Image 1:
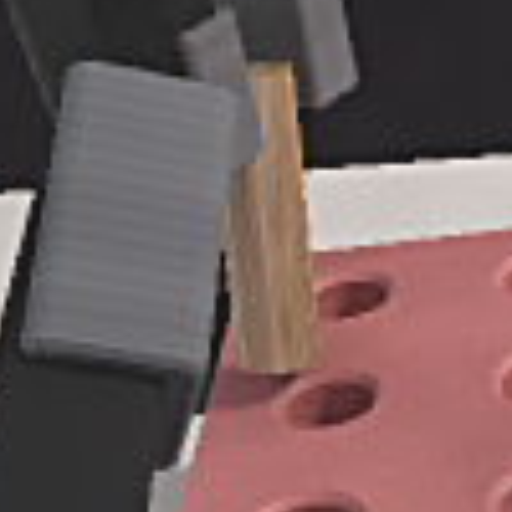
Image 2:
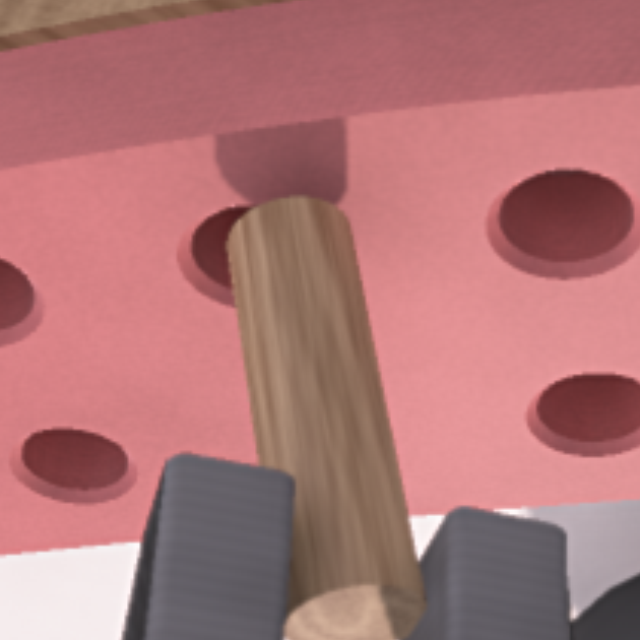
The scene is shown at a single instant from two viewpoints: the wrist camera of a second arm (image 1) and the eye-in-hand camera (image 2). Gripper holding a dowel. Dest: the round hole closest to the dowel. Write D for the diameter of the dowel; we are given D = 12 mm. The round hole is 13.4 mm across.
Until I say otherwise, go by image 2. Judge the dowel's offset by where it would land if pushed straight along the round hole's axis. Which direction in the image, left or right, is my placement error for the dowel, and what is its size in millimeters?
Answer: Right, 3.2 mm

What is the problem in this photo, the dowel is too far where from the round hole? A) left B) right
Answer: B

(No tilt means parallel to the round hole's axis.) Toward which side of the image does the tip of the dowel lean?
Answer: Left

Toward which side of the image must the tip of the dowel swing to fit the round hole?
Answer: Right

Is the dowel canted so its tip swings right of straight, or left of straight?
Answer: Left

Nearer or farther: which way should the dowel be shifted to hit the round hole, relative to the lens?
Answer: Farther

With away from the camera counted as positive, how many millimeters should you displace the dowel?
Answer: 7.9 mm
